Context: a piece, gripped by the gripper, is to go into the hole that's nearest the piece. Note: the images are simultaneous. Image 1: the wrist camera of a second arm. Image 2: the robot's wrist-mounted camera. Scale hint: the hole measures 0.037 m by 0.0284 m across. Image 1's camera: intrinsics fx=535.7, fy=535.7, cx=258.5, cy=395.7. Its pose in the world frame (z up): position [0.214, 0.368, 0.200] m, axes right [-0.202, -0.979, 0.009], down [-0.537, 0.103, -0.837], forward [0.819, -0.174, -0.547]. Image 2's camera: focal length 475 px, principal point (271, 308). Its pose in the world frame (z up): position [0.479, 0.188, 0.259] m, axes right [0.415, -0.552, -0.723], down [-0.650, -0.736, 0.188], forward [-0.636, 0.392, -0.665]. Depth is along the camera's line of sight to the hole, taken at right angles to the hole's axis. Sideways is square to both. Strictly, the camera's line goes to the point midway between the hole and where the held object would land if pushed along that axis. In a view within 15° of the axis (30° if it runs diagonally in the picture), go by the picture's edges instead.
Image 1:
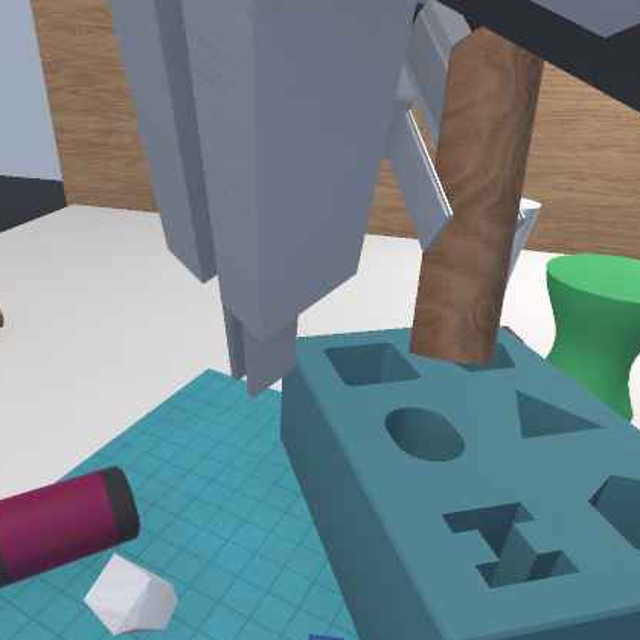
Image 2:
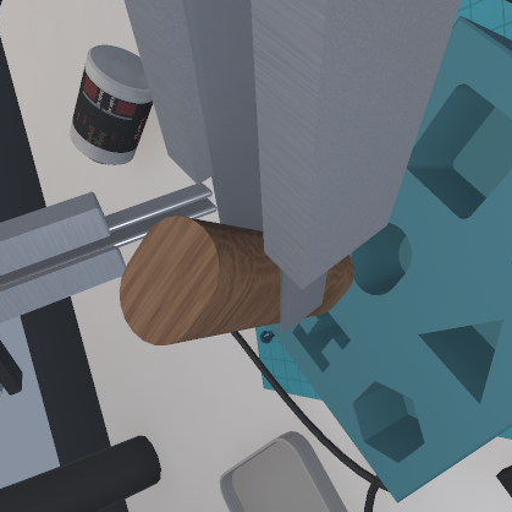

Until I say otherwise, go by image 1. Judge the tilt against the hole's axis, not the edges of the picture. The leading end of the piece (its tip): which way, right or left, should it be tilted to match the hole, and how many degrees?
Left, 3.9°

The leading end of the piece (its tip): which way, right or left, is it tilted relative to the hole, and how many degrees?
Right, 3.9°

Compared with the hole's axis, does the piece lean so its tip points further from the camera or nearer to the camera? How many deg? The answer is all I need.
nearer, 21.5°

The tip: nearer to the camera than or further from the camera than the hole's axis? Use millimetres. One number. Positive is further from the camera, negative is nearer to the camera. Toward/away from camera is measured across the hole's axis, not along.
-4.6

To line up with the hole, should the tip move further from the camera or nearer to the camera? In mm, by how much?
further, 4.6 mm

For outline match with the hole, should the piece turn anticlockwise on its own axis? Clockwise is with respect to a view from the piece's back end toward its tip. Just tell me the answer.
no
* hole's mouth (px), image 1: (423, 432)
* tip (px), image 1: (449, 357)
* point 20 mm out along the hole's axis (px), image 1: (432, 391)
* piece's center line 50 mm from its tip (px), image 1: (471, 213)
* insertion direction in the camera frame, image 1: [-0.01, 0.84, 0.55]
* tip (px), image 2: (320, 279)
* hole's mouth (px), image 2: (379, 259)
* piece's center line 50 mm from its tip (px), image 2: (267, 280)
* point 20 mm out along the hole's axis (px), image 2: (353, 265)
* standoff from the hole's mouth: 38.4 mm
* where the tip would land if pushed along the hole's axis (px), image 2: (372, 268)
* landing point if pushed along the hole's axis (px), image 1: (429, 440)

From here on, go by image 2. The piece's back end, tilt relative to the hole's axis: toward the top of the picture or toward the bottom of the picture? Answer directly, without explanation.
up

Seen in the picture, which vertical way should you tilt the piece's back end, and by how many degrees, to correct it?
Down, 4.5°

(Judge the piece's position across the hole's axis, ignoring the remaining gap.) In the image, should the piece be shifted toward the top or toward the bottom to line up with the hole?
Toward the top

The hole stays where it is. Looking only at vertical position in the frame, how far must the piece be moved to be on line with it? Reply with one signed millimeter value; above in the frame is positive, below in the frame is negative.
+3.1 mm

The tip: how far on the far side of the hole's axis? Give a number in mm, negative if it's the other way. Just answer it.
4.6
